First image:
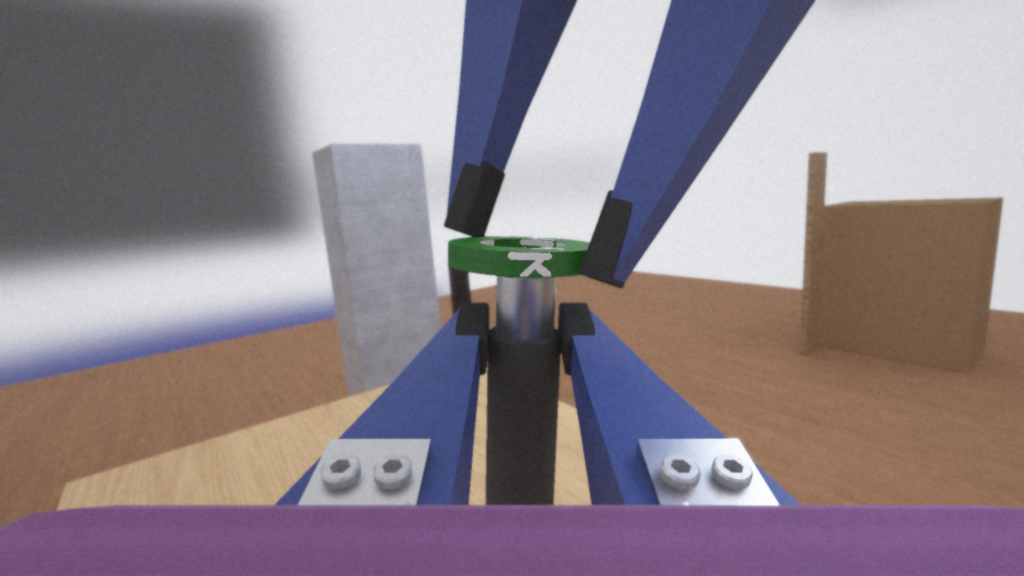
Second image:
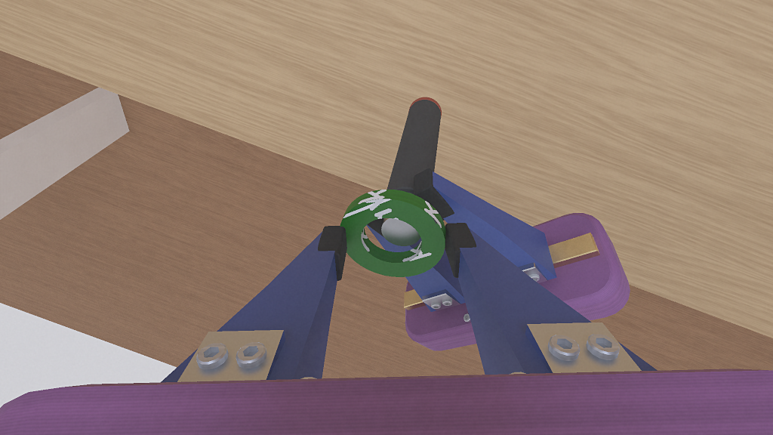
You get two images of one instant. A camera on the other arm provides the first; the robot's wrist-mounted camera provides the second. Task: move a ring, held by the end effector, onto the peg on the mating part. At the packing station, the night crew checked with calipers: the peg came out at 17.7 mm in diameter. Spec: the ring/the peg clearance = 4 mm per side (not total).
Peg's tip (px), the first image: [526, 274]
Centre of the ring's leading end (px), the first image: [522, 264]
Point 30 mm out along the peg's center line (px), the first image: [529, 169]
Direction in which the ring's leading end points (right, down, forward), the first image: [-0.03, 0.98, 0.20]
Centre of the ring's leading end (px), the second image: [393, 231]
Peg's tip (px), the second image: [401, 231]
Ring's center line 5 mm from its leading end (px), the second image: [391, 239]
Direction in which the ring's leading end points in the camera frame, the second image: [0.17, -0.64, 0.75]
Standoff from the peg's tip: 2.2 mm
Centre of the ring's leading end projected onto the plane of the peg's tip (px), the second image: [394, 227]
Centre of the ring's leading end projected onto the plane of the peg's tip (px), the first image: [522, 272]

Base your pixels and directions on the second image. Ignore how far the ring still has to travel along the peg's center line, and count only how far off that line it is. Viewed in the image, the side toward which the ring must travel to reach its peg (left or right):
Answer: Right

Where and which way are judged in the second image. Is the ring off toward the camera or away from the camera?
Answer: toward the camera

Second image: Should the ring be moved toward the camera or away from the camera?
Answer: away from the camera
